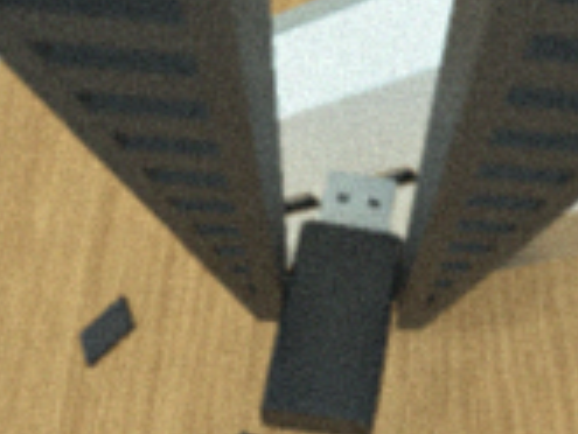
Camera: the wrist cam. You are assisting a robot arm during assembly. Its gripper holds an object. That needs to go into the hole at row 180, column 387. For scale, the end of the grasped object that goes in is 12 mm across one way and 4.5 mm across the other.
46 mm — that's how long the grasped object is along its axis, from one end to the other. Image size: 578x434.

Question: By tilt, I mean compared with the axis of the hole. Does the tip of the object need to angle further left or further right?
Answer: Further left

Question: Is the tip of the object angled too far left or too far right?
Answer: Too far right

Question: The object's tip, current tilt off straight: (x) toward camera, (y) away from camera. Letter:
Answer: y

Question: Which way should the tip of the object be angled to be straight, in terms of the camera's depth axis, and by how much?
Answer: Toward the camera, 6°

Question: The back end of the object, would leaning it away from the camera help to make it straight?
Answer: Yes

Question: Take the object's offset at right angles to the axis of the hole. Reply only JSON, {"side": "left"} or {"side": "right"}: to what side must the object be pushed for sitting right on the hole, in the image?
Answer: {"side": "right"}

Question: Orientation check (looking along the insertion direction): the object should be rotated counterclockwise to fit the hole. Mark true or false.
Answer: True

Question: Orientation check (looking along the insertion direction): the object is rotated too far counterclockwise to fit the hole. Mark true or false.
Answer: False

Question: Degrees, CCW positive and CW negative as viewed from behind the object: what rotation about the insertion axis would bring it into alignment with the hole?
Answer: 37°

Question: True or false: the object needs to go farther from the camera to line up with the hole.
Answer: True
